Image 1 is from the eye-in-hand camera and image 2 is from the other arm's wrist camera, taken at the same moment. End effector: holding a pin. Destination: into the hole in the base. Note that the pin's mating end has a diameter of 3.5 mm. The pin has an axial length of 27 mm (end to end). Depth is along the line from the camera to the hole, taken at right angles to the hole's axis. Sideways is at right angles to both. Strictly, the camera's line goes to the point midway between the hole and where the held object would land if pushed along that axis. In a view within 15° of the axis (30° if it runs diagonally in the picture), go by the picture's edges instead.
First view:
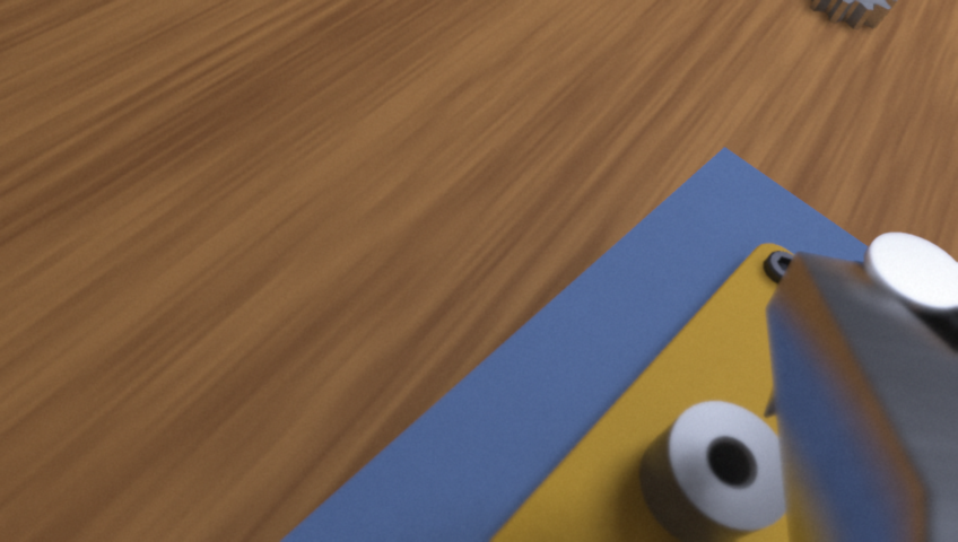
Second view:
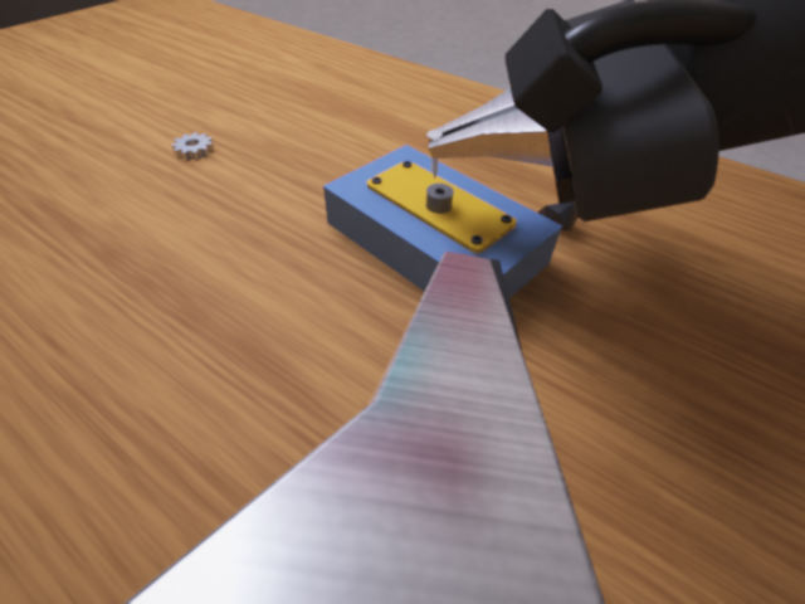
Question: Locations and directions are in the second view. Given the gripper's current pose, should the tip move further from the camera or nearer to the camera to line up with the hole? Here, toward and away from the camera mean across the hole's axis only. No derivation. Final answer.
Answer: Nearer

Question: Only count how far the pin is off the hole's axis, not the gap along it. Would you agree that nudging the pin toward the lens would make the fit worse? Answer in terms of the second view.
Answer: No

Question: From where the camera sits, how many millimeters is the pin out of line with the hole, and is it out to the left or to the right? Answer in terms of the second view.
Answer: 3.6 mm, to the left

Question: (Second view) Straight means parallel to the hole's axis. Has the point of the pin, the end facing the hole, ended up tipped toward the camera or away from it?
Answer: Away from it

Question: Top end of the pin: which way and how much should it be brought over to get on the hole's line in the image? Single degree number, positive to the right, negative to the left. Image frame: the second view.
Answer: 4°

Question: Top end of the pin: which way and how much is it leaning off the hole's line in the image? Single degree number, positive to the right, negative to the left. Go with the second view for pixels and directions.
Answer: -4°

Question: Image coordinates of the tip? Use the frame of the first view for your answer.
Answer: [766, 415]

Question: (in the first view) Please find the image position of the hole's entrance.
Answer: [731, 462]

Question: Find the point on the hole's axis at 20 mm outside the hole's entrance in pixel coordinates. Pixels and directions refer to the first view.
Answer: [834, 395]

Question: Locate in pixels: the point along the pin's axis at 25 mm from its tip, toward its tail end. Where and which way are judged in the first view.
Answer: [904, 281]

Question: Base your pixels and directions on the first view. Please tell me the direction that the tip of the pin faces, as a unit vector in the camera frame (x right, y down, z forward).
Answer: [-0.12, 0.62, 0.77]

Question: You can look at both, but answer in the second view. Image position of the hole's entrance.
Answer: [440, 190]

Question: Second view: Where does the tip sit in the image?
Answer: [434, 178]

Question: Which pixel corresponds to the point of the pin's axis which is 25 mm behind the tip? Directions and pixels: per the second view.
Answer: [434, 137]

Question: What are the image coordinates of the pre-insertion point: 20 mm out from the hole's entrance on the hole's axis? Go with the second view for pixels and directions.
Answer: [443, 158]

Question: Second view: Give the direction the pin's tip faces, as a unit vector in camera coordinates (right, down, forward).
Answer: [0.06, 0.65, 0.76]

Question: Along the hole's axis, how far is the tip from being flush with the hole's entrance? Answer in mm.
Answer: 6.4 mm

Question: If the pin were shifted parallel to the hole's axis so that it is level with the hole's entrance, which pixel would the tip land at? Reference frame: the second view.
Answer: [433, 188]

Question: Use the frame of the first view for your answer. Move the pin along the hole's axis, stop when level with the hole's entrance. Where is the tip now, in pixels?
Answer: [738, 434]

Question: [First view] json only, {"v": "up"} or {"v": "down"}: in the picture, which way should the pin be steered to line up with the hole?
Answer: {"v": "down"}

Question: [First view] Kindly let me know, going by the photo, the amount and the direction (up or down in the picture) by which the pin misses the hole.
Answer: Up, 2.0 mm

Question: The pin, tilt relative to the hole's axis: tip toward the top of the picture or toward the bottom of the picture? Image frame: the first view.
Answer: Down

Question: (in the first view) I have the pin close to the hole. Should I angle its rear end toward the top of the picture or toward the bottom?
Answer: Bottom
